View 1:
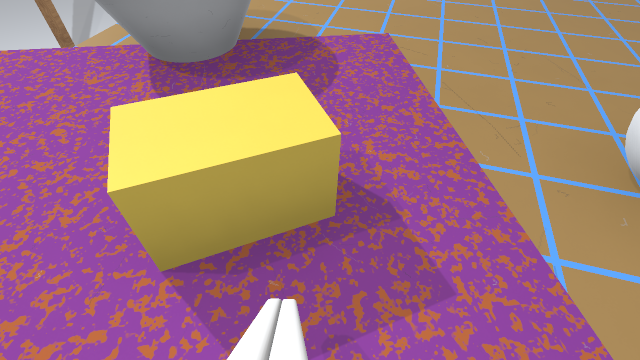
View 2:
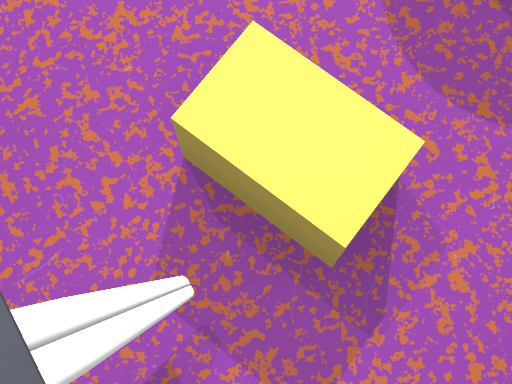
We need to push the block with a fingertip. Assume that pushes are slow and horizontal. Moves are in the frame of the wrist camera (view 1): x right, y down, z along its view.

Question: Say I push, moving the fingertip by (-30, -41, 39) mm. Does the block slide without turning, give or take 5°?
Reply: No

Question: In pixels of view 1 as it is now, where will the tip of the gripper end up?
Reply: (221, 170)

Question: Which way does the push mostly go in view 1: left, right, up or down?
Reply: up
